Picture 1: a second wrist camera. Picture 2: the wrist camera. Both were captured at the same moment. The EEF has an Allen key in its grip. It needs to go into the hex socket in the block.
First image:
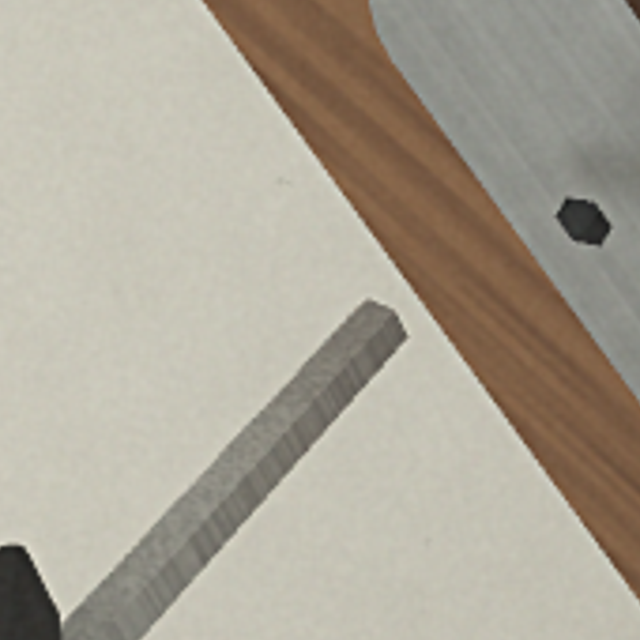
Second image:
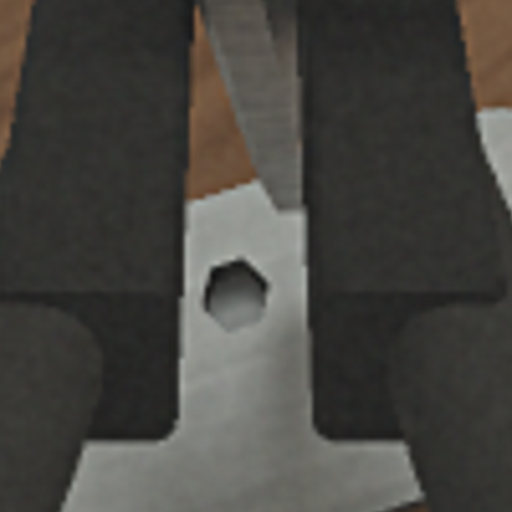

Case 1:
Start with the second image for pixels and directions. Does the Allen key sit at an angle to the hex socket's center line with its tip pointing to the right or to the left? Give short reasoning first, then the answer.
Tip at [295, 176]
30 mm back along its center line: [269, 78]
If it were straight, that would be at [288, 68]
The difference has a component of 19.4 px to the left
At about 16.01 px/mm, that's 19.4 / 16.01 = 1.2 mm
Its rear end leans asin(1.2 / 30) = 2° that way, so its tip points to the right
Answer: right

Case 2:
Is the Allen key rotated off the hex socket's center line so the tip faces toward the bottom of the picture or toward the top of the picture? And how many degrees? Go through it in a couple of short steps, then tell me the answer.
Tip at [295, 176]
30 mm back along its center line: [269, 78]
If it were straight, that would be at [288, 68]
The difference has a component of 9.6 px toward the bottom of the picture
At about 16.56 px/mm, that's 9.6 / 16.56 = 0.6 mm
Its rear end leans asin(0.6 / 30) = 1° that way, so its tip points toward the top of the picture
Answer: 1° up

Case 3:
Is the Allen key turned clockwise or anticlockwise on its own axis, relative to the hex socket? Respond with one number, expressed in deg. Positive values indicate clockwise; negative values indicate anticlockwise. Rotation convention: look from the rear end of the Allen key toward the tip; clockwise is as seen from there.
16

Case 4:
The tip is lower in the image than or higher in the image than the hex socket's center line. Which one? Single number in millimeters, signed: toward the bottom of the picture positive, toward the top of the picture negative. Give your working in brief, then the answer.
Tip at [295, 176], hex socket at [235, 294]
Gap along the axis ≈ 26.5 mm
Pushed straight in, it lands at [300, 246]
Its miss has a component of 48.0 px toward the top of the picture
Scale that way ≈ 12.78 px/mm
Offset = 48.0 / 12.78 = 3.8 mm
Answer: -3.8

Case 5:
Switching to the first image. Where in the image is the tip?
[382, 321]

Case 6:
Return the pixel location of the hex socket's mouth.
[583, 221]

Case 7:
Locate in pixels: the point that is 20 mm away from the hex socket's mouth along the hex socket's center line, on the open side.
[476, 333]

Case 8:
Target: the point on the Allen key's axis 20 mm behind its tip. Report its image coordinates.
[255, 461]

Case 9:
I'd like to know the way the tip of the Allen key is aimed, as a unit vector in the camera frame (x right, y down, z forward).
[0.66, -0.55, 0.51]

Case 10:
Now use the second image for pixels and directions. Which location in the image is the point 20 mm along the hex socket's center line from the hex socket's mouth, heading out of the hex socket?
[224, 248]

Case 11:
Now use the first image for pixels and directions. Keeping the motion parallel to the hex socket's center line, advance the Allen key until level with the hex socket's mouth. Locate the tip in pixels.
[531, 175]

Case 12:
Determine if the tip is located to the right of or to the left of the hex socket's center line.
left

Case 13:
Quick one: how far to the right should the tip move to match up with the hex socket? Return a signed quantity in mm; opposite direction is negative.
6.7
